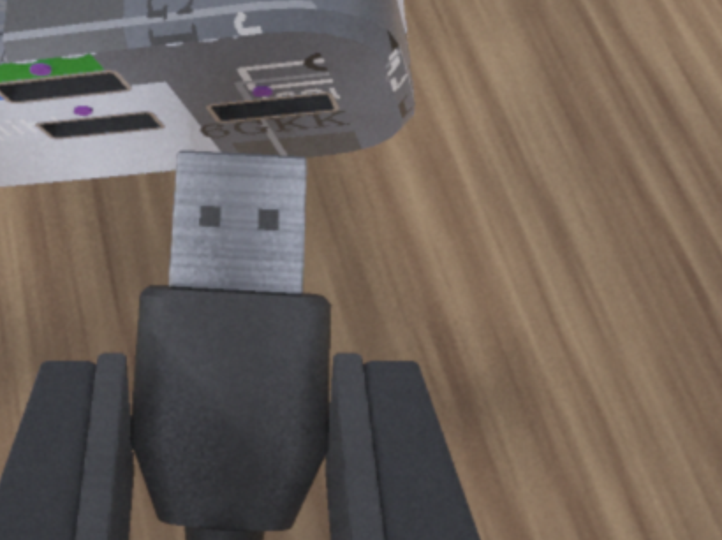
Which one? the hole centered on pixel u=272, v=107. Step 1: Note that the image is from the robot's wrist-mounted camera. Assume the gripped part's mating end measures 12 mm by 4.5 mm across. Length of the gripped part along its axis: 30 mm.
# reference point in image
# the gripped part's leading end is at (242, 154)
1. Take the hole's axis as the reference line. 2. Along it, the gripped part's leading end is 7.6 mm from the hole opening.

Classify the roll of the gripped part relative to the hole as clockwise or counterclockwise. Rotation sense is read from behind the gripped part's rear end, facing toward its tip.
clockwise
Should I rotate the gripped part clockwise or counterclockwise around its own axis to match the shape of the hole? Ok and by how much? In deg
counterclockwise, 13.7°
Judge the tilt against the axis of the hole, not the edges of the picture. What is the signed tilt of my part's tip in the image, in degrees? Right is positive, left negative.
4.5°
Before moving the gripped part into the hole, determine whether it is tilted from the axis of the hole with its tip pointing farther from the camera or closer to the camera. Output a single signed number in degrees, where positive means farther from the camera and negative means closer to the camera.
-14.5
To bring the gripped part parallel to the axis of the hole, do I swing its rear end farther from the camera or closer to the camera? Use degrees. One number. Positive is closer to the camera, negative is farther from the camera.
14.5
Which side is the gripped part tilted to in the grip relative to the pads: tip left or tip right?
right
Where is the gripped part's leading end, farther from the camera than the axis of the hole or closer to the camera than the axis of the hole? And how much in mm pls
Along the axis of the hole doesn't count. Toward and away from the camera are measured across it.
closer, 8.2 mm
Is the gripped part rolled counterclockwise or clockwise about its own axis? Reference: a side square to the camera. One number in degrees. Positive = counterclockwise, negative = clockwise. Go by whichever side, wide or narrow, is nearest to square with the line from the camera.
-0.3
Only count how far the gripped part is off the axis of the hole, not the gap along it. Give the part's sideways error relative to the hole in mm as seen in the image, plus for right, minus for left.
-3.2 mm
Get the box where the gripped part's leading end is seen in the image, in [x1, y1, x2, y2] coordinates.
[177, 149, 307, 159]
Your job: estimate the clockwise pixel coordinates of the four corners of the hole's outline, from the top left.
(209, 105), (327, 93), (335, 109), (221, 121)
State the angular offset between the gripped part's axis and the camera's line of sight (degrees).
86.5°
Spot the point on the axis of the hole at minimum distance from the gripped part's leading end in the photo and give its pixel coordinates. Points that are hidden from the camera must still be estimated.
(275, 179)
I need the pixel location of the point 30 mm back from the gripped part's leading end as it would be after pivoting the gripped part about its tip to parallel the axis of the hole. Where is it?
(251, 528)
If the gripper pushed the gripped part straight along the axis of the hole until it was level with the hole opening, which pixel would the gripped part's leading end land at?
(240, 78)
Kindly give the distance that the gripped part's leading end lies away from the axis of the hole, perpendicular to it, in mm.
8.8 mm
